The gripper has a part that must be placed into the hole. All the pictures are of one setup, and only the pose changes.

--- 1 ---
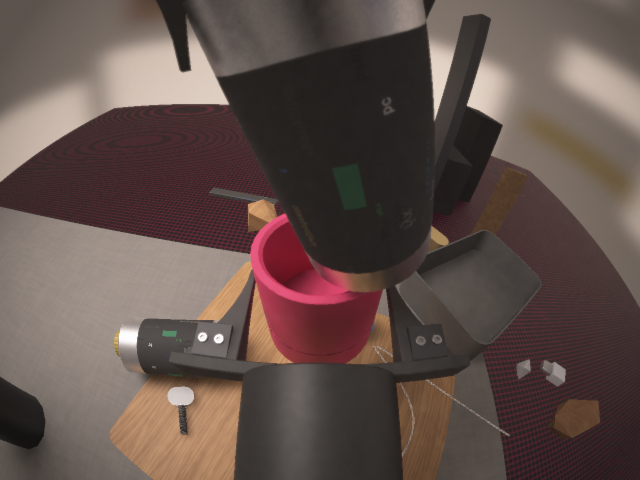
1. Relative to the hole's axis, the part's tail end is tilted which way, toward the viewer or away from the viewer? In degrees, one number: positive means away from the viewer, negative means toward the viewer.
-12

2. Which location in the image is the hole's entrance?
(320, 246)

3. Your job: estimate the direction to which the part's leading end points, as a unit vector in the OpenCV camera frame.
[0.27, 0.61, 0.75]

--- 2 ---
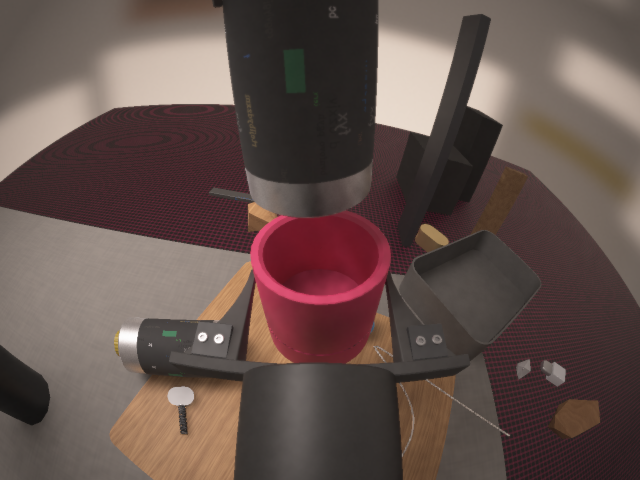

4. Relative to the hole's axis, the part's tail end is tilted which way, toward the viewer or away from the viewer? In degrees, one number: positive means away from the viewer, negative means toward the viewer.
0

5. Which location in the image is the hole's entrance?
(320, 246)

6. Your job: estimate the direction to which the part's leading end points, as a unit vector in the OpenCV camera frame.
[0.03, 0.75, 0.66]

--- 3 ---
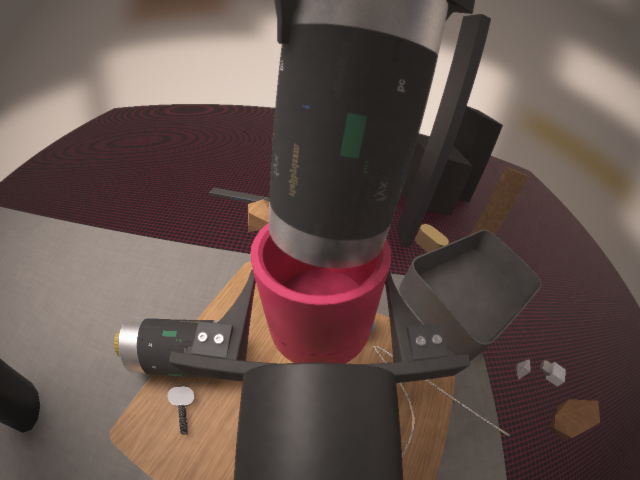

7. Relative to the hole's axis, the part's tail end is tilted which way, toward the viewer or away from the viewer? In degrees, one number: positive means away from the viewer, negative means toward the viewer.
3

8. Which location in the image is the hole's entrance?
(320, 246)

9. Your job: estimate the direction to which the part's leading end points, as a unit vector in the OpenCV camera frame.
[-0.13, 0.79, 0.60]

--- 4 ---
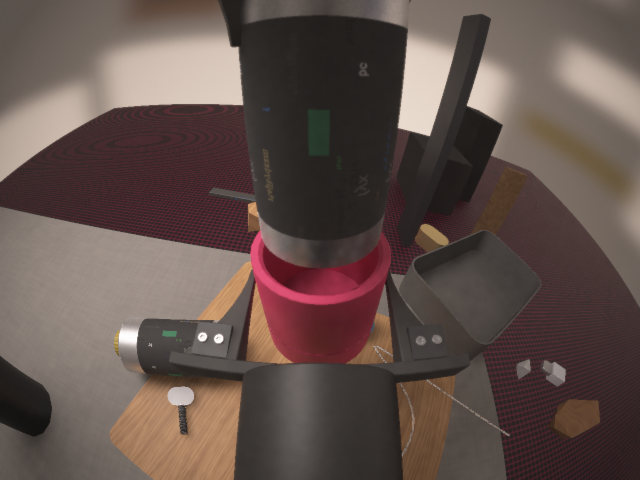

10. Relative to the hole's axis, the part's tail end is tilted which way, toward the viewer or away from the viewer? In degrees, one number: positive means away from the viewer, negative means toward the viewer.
0

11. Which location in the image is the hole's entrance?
(320, 246)

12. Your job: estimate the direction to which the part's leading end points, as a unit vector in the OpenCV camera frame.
[0.00, 0.76, 0.65]

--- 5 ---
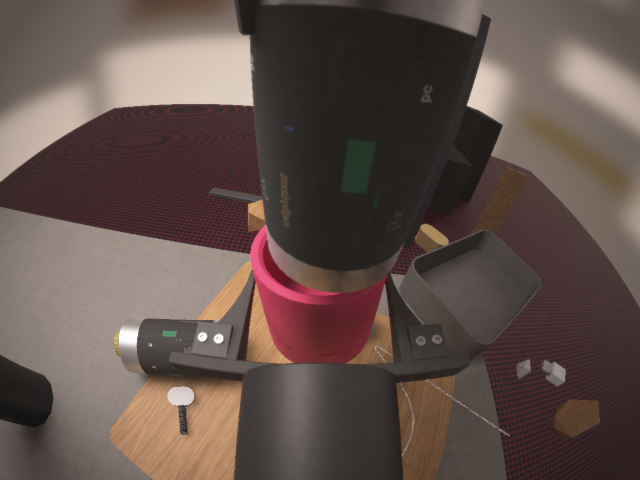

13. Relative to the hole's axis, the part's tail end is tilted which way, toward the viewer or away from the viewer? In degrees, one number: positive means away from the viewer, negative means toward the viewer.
-9

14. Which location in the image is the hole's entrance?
(320, 246)

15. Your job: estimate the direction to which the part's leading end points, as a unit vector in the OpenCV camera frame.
[-0.06, 0.65, 0.76]

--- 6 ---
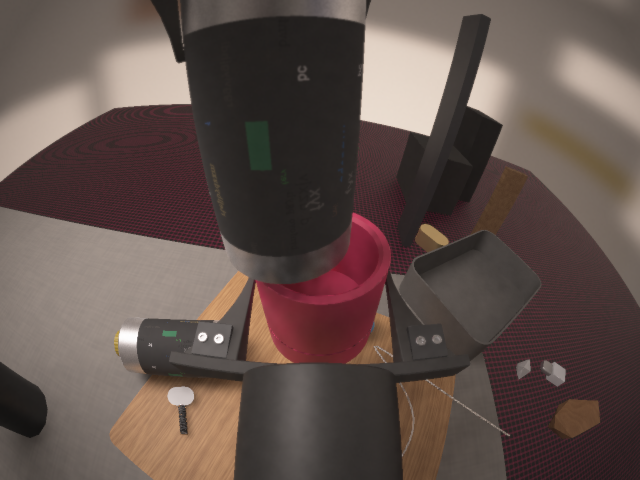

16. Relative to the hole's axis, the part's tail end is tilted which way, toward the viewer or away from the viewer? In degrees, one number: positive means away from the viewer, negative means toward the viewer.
0

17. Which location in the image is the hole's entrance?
(320, 246)

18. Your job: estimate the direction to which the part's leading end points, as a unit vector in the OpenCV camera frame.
[0.00, 0.76, 0.65]

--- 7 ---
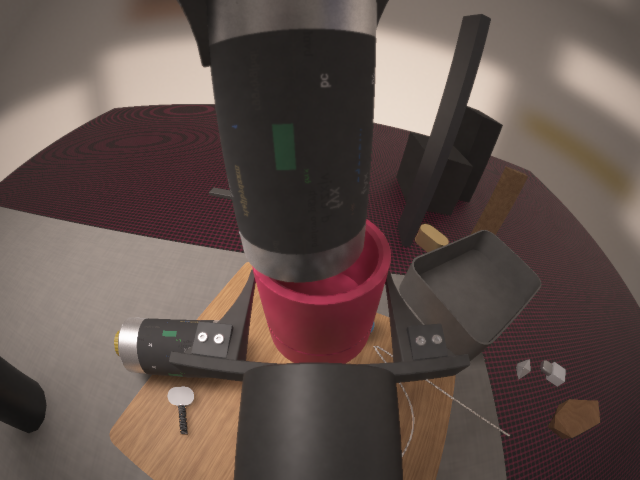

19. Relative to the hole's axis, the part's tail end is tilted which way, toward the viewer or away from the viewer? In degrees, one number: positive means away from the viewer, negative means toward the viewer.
3

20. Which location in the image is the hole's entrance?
(320, 246)

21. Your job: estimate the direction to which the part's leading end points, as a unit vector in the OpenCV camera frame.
[0.02, 0.79, 0.61]

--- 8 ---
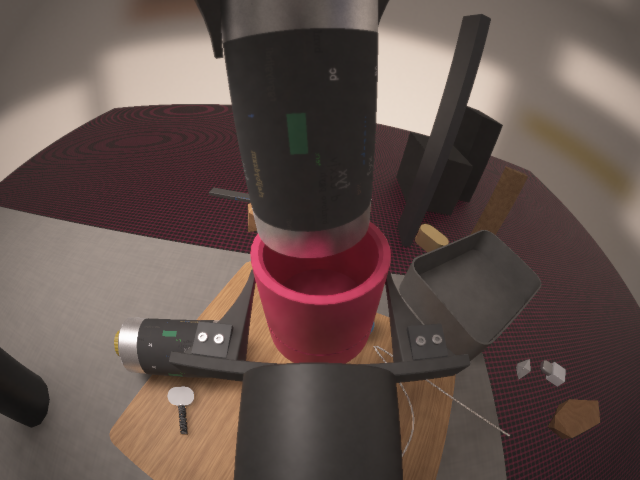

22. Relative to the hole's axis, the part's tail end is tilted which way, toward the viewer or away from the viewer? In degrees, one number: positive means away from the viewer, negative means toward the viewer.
0

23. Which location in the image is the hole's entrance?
(320, 246)

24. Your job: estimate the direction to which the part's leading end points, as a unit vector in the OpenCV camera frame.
[0.04, 0.75, 0.66]
